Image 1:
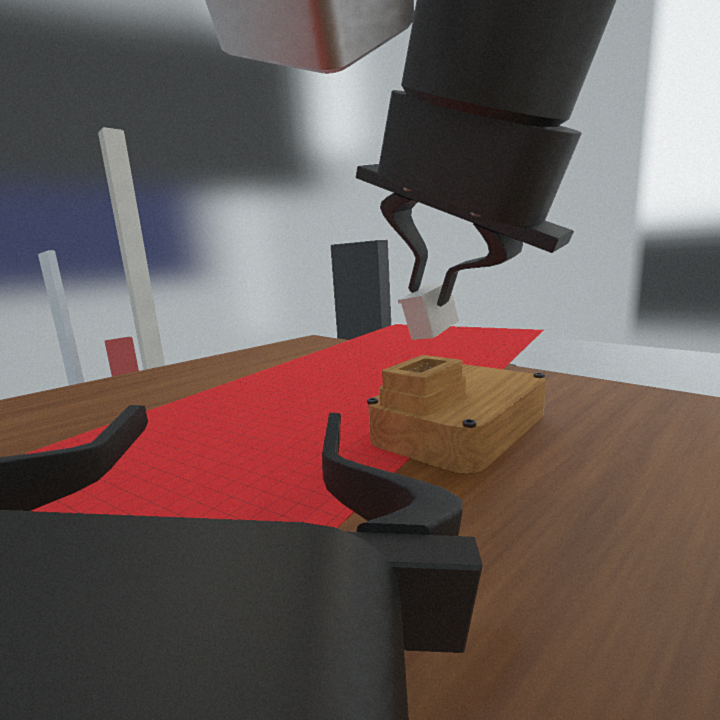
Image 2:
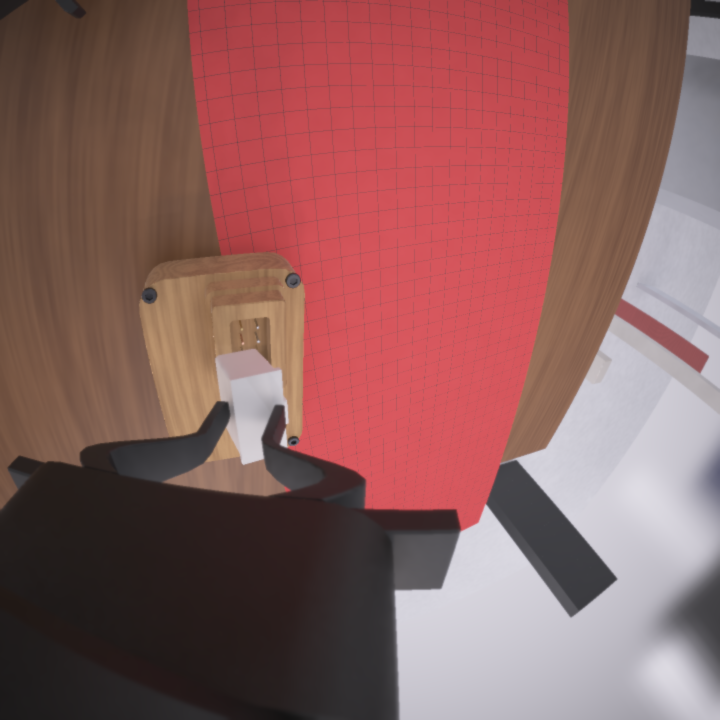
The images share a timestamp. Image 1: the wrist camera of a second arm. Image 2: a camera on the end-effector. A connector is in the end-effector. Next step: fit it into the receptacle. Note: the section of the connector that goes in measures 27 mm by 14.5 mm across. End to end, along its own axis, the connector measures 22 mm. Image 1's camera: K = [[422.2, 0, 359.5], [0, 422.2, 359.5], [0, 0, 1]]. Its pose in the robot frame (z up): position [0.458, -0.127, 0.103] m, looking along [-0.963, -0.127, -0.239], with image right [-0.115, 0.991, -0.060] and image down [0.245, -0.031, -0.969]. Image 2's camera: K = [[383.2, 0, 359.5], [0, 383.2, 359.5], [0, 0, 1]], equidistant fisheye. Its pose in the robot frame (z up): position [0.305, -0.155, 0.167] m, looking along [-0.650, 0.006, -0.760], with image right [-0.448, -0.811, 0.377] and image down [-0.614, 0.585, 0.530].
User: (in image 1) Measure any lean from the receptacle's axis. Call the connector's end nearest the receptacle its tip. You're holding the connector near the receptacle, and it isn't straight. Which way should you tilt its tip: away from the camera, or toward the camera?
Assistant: toward
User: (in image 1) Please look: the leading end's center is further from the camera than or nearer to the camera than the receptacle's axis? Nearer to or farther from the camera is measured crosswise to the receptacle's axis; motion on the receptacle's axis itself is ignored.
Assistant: Nearer
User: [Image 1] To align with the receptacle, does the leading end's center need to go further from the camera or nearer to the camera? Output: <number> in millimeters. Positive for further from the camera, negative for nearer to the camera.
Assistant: +2
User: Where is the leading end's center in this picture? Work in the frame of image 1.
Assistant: (435, 330)
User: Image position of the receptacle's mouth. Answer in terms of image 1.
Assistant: (422, 365)
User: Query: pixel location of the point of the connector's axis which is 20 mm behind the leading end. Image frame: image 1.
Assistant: (425, 293)
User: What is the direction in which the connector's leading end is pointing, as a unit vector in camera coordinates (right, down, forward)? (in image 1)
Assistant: [0.30, 0.92, 0.26]
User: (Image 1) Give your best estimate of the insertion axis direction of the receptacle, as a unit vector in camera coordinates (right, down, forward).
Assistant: [0.06, 0.97, 0.24]
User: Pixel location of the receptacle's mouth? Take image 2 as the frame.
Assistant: (251, 351)
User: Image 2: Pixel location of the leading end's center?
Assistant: (240, 388)
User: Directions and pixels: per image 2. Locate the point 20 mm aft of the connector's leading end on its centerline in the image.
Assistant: (258, 416)
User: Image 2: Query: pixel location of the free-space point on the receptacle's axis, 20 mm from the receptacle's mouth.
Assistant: (260, 381)
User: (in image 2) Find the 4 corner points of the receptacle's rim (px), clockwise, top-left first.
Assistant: (229, 321), (270, 316), (272, 378), (235, 383)
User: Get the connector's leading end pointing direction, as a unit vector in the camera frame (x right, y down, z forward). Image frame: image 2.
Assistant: [-0.53, -0.34, 0.78]
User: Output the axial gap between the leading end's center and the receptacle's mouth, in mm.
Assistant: 19 mm
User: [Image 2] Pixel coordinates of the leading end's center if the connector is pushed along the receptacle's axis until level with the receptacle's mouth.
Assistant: (233, 358)
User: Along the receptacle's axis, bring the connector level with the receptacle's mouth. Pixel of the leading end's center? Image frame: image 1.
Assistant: (436, 365)
